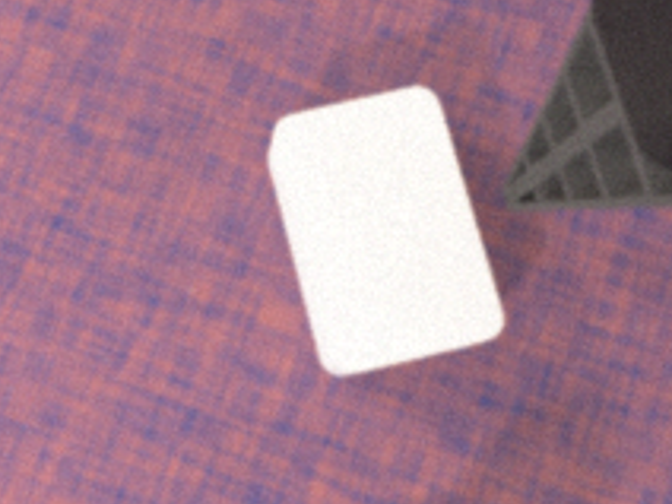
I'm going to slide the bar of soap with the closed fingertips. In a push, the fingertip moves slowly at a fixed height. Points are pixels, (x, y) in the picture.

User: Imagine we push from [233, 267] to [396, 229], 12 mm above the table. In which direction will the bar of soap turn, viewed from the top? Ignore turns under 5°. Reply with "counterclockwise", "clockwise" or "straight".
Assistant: straight
